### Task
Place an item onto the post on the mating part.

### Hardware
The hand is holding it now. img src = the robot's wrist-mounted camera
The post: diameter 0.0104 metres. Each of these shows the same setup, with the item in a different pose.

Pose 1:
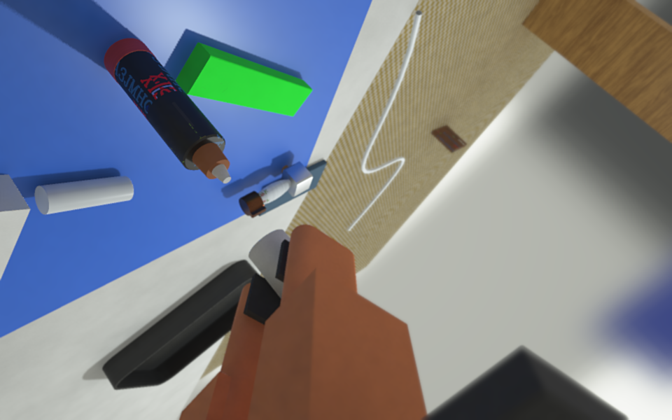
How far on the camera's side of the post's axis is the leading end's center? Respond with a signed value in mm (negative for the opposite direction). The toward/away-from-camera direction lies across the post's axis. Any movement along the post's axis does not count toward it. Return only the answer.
-1.4
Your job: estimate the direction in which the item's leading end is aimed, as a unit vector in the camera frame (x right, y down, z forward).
[-0.64, -0.72, 0.27]

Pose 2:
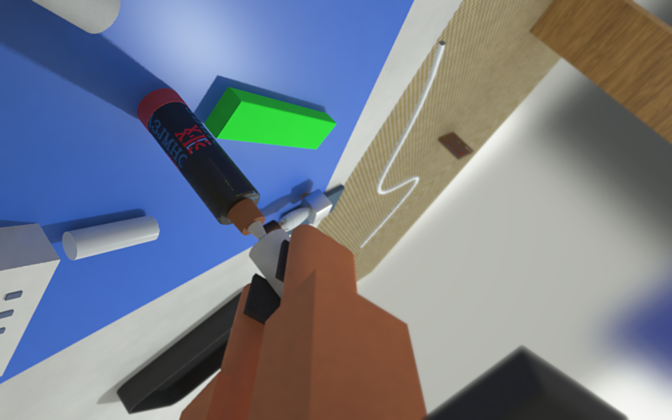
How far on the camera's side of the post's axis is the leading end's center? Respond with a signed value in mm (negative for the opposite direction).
2.4
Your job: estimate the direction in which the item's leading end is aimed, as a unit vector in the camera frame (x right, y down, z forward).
[-0.63, -0.73, 0.28]

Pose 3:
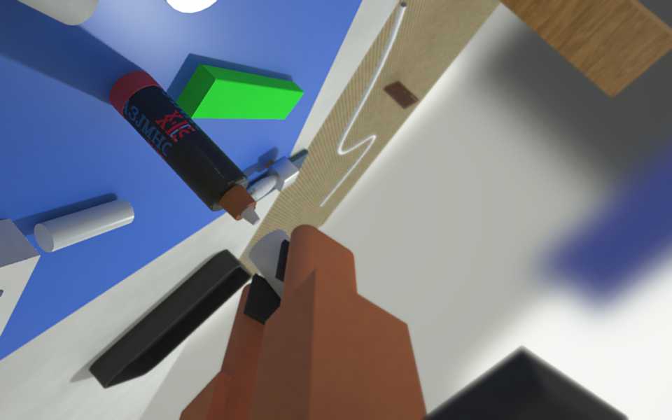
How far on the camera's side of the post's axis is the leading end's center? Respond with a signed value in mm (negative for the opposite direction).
4.7
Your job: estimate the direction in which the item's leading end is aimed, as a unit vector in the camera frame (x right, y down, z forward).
[-0.64, -0.72, 0.27]

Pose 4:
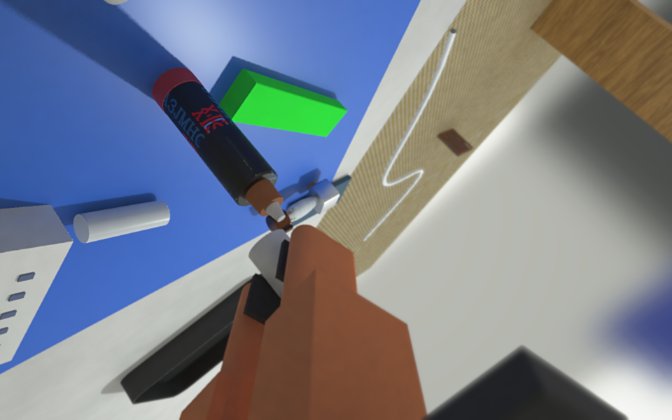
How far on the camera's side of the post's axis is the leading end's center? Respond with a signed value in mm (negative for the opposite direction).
-0.9
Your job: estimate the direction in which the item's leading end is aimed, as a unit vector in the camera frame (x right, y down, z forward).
[-0.64, -0.72, 0.27]

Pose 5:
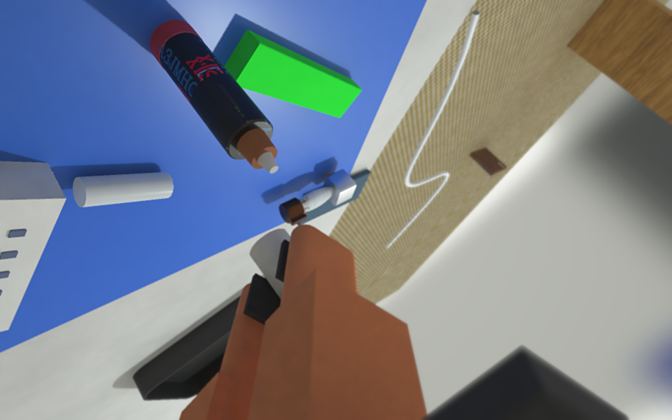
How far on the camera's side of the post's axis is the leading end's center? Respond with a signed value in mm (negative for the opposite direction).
-16.4
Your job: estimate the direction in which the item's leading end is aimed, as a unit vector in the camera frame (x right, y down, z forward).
[-0.61, -0.73, 0.32]

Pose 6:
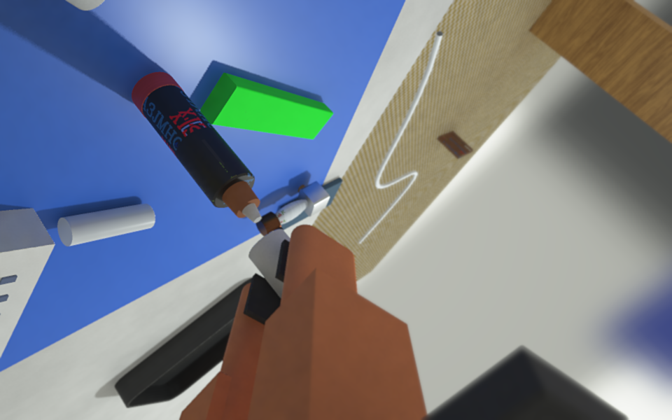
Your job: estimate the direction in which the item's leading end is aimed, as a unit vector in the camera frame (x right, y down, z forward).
[-0.64, -0.72, 0.27]

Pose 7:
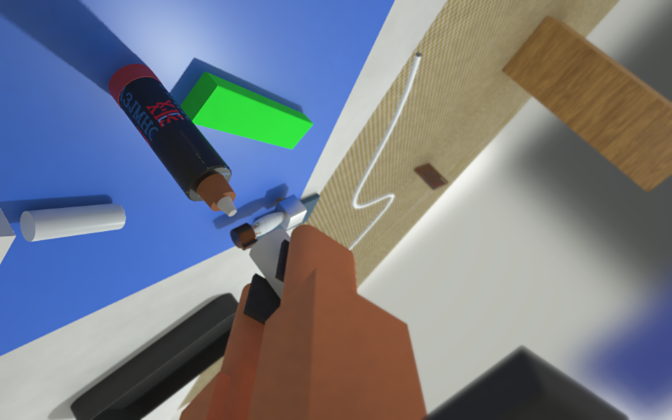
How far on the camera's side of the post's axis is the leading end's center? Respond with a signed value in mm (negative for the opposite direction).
-5.0
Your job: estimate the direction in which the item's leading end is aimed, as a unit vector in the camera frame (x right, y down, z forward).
[-0.61, -0.72, 0.33]

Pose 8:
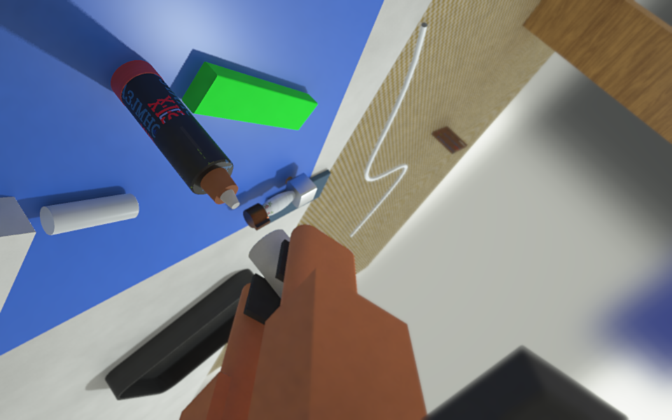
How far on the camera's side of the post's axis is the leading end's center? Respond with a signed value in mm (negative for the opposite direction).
0.0
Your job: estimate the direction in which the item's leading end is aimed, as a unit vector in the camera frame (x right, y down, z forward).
[-0.64, -0.72, 0.27]
